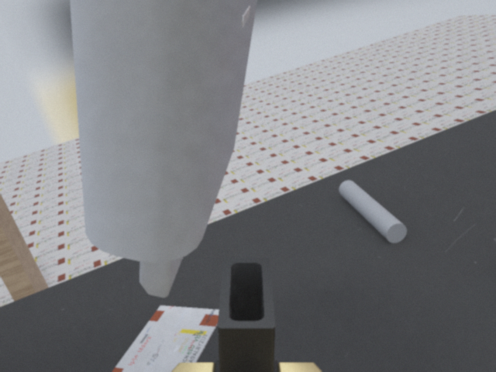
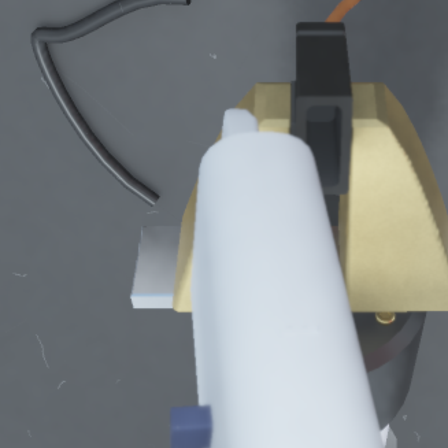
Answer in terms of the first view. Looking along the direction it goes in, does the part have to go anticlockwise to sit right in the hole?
Yes
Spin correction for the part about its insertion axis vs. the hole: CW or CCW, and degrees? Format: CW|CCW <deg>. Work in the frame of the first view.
CCW 8
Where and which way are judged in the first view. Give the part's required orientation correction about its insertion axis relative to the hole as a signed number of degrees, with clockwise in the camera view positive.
-8°
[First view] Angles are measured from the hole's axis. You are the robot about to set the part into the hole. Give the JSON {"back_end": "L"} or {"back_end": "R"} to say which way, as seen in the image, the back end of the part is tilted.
{"back_end": "R"}
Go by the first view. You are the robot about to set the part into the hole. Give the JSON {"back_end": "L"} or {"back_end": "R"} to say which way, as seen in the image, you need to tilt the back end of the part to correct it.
{"back_end": "L"}
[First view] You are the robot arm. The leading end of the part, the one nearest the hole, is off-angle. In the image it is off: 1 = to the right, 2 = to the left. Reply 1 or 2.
2
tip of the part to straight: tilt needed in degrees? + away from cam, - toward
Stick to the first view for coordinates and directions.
-10°
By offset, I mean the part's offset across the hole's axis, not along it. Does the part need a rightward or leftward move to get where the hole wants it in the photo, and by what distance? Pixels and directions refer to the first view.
Rightward, 15 mm
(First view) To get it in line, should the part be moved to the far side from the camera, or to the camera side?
To the camera side, 5 mm.
